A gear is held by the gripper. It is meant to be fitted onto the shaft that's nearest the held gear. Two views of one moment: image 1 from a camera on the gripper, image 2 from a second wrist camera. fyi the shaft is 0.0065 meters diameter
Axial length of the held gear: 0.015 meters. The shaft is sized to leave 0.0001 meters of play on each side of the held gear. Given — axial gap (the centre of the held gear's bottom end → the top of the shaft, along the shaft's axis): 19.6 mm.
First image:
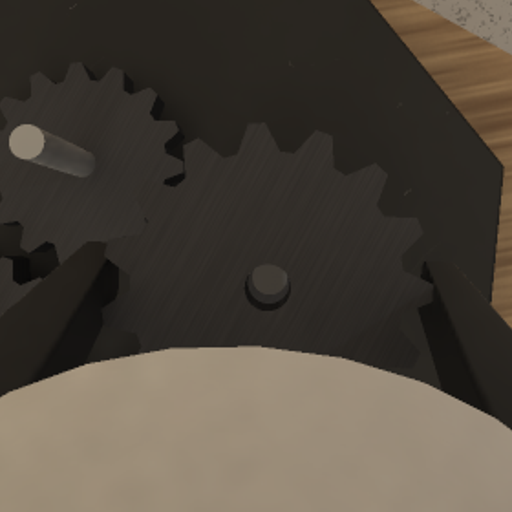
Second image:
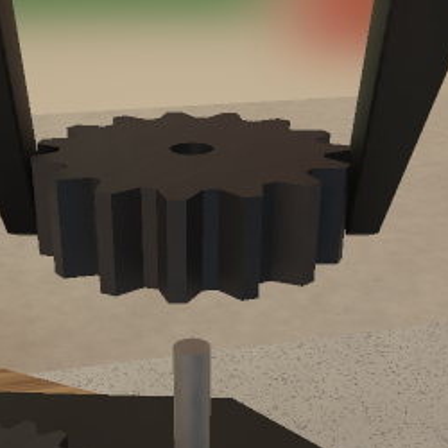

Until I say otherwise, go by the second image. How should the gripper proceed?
It's lined up and straight, so slide it straight on.
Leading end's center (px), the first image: (268, 282)
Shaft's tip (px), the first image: (269, 277)
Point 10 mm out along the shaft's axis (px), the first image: (269, 279)
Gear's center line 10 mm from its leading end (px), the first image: (268, 286)
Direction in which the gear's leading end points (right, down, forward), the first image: [-0.03, 0.07, 1.00]
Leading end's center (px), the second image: (191, 239)
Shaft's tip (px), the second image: (191, 346)
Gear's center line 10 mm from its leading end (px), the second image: (191, 178)
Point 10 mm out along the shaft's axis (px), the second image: (191, 293)
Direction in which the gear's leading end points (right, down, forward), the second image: [0.00, 0.87, 0.50]
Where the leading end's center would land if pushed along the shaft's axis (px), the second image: (191, 347)
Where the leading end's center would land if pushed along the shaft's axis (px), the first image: (269, 277)
